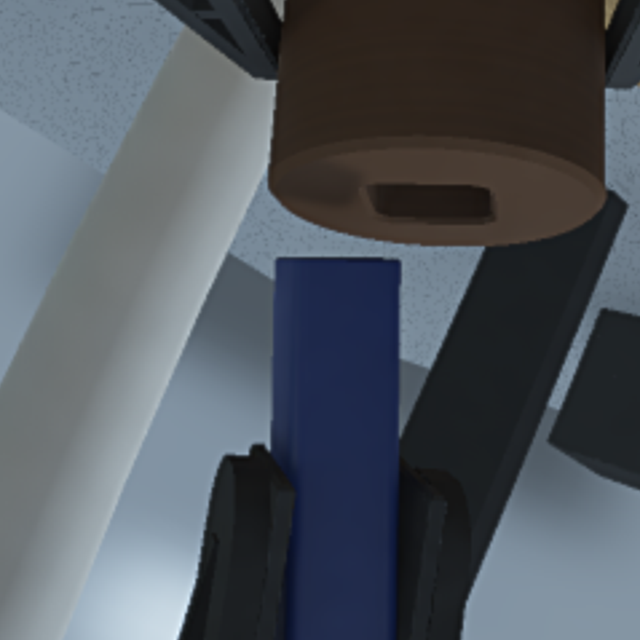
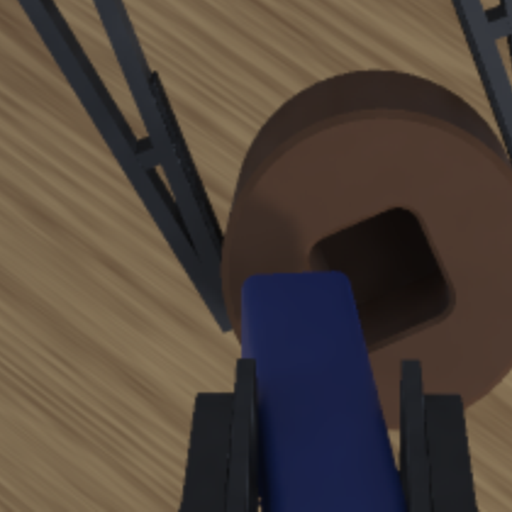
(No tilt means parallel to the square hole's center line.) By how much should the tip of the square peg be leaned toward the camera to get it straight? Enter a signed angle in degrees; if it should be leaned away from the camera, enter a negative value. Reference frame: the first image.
-14°
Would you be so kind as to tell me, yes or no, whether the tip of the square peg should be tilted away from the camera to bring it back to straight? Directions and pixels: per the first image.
Yes
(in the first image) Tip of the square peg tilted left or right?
Left
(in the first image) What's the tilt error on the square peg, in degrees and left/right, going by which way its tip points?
3° left
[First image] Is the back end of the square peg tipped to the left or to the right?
right
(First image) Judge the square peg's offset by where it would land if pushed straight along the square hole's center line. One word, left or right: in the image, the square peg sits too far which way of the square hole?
left
